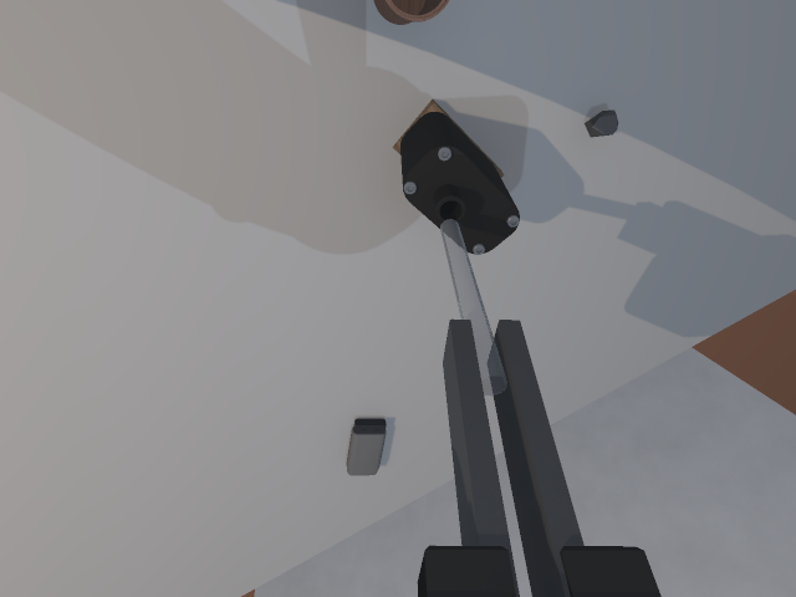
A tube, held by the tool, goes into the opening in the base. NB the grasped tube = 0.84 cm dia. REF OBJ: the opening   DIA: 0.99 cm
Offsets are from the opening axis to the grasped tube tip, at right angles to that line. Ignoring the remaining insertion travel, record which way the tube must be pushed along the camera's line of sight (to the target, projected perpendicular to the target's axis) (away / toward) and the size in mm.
Toward, 7.5 mm
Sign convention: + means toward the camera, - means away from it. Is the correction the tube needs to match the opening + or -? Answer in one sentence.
The correction is +.
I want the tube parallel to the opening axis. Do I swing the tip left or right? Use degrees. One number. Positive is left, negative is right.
-1
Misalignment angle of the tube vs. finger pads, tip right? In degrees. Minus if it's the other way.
-1
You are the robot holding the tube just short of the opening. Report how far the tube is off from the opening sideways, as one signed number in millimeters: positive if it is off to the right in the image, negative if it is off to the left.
-2.3 mm
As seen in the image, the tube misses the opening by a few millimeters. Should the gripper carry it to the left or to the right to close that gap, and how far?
To the right, 2.3 mm
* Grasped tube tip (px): (449, 227)
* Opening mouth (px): (450, 211)
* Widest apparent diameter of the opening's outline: 23 px
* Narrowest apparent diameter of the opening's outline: 20 px
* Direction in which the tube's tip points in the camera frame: [-0.02, -0.58, 0.81]
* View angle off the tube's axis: 29 degrees
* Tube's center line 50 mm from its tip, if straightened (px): (465, 294)
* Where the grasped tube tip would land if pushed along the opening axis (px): (449, 226)
